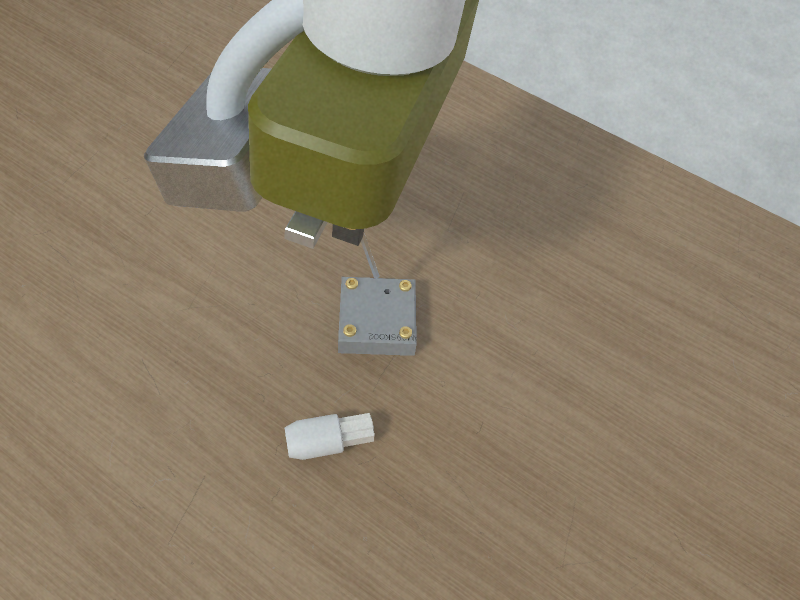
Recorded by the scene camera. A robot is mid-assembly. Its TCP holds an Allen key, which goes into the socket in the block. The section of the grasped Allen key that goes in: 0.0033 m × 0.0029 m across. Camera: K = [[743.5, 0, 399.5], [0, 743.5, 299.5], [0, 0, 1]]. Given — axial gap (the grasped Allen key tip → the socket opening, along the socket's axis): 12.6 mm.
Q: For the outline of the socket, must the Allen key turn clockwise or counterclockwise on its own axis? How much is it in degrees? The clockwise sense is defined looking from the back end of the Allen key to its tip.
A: Unclear from this view: somewhere between 18° clockwise and 26° counterclockwise. A closer look or another angle would help.
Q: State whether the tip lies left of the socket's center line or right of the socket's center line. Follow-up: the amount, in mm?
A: 6 mm left
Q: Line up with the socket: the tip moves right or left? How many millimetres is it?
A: 6 mm right
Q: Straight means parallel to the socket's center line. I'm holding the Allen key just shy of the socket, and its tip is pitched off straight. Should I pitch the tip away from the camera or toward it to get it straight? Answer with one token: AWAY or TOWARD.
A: TOWARD
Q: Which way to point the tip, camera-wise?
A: Toward the camera.
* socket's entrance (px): (387, 291)
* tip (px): (376, 276)
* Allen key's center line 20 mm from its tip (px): (368, 254)
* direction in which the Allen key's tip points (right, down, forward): [0.16, 0.49, 0.85]
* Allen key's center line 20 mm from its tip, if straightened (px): (378, 251)
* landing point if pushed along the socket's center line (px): (375, 290)
